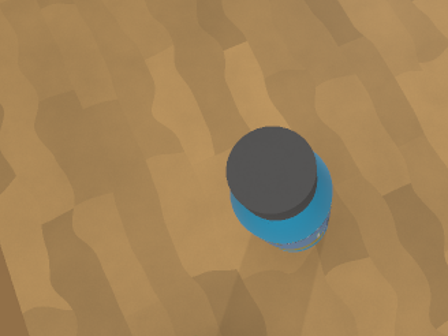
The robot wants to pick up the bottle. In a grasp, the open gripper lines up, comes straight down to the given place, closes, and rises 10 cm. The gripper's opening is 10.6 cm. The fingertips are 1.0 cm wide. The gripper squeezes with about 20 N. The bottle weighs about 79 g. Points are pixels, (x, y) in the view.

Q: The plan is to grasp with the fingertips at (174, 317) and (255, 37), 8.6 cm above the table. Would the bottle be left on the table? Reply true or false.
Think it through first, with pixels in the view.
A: Way in: clear.
Between the pads: nothing. They close 0.3 cm to the side of it.
Answer: true
